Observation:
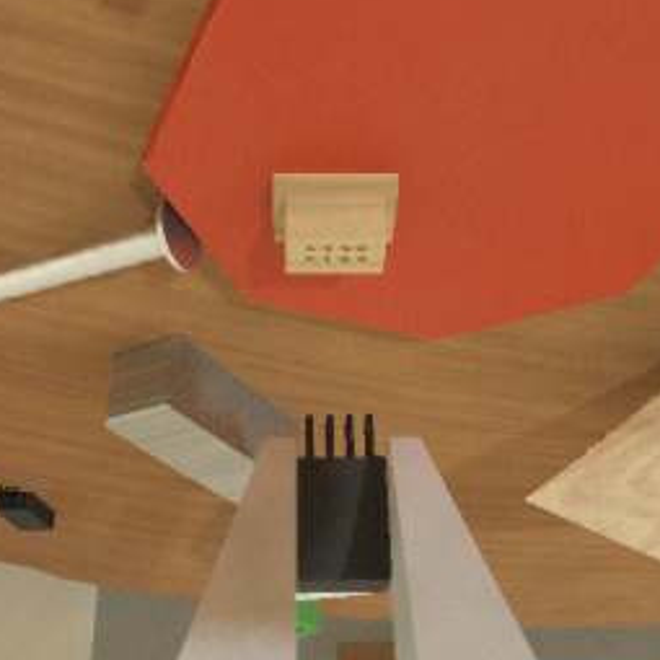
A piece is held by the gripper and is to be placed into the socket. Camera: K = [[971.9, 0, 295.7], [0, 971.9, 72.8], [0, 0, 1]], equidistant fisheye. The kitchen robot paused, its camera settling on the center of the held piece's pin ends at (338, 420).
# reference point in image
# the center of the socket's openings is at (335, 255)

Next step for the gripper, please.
It's lined up and straight, so slide it straight in.

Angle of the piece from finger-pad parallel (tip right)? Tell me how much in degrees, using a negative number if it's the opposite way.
0.0
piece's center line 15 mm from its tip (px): (341, 527)
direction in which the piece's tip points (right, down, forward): [0.00, -0.69, 0.73]
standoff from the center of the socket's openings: 27.0 mm
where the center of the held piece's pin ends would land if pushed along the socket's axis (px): (335, 255)
